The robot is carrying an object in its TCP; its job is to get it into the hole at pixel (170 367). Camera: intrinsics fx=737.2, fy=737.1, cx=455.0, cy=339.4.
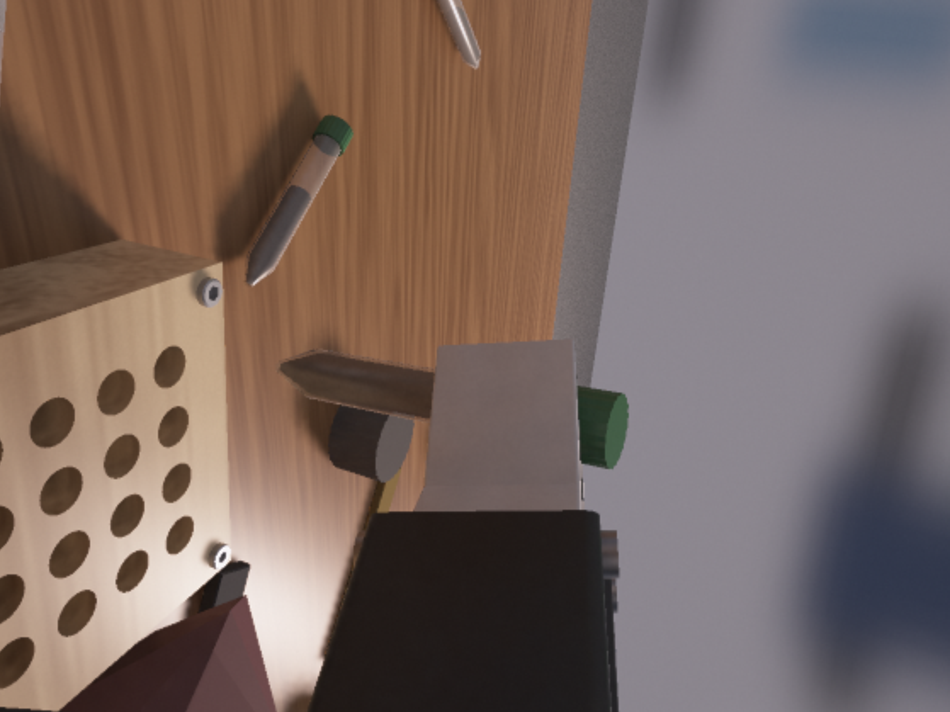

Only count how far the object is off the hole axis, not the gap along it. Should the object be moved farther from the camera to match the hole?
Yes

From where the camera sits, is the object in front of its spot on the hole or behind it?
in front

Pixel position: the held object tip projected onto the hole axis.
(304, 407)

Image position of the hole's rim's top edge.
(177, 346)

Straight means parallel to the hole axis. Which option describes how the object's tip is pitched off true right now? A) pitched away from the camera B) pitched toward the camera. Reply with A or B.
A

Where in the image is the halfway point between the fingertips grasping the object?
(516, 398)

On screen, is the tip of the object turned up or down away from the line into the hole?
down

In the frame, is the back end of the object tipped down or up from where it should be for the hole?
up

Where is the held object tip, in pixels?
(280, 366)

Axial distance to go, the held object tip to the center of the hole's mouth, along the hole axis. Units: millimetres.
33.8 mm

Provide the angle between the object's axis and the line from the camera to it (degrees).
49

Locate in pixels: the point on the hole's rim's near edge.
(155, 363)

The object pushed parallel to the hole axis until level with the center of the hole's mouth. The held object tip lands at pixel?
(137, 326)

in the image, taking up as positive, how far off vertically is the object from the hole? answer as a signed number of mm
+6.0 mm

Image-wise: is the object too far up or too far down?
Too far up

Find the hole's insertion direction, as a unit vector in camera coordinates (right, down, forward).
[-0.92, -0.22, 0.33]
